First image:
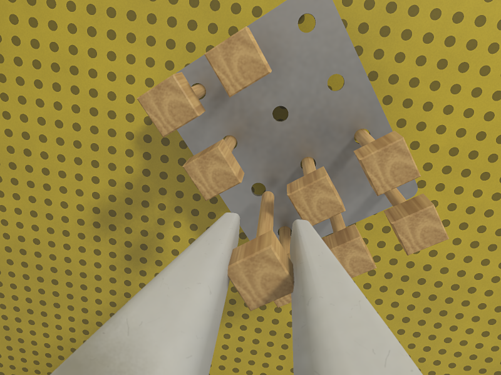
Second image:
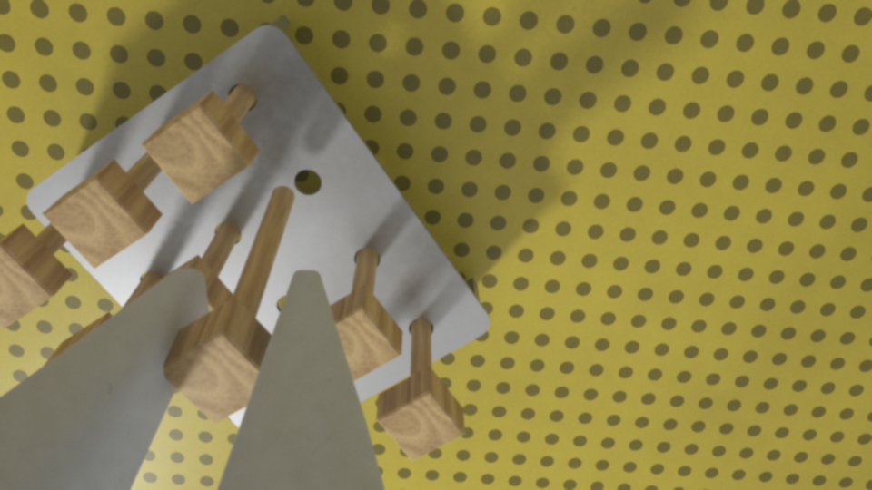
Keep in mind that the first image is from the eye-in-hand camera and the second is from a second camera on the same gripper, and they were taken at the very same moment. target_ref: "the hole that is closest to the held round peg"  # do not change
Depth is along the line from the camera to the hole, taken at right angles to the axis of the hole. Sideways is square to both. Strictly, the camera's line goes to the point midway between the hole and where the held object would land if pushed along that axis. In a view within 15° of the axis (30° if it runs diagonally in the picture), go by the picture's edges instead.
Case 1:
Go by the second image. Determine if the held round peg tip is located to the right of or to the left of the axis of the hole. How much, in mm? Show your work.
Leading end at (283, 196), hole at (307, 182)
Gap along the axis ≈ 9.4 mm
Pushed straight in, it lands at (288, 183)
Its miss has a component of 17.2 px left
Scale that way ≈ 3.7 px/mm
Offset = 17.2 / 3.7 = 4.6 mm
Final answer: 4.6 mm left

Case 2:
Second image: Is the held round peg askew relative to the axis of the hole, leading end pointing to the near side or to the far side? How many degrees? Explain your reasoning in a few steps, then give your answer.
If it were straight, the held round peg would be seen about 24° from end-on
It's seen about 29° from end-on
Its back end leans 29 - 24 = 5° to the far side, so its leading end points to the near side
Final answer: 5 degrees to the near side

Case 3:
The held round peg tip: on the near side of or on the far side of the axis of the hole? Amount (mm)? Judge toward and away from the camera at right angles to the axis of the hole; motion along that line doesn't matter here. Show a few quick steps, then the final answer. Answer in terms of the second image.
The second image: leading end at (283, 196), hole at (307, 182)
The first image: leading end at (268, 197), hole at (258, 189)
Let g be the gap along the axis, d the offset away from the second image's camera, and s the offset to the right in the second image
s ≈ -4.6 mm
In the second image it looks 5.7 mm out along the axis: 0.38 g + 0.92 d + 0.03 s = 5.7
In the first image it looks 2.8 mm out along the axis: 0.38 g - 0.88 d - 0.29 s = 2.8
Solving: g = 9.5 mm, d = 2.4 mm
Final answer: 2.4 mm to the far side

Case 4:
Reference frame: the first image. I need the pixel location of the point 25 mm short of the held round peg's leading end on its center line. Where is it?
(266, 215)

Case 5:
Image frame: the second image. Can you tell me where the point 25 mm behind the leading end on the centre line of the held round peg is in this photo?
(266, 243)

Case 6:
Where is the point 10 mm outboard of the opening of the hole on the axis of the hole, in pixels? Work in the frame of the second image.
(302, 195)

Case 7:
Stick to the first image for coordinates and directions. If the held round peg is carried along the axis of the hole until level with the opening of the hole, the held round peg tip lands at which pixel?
(268, 189)
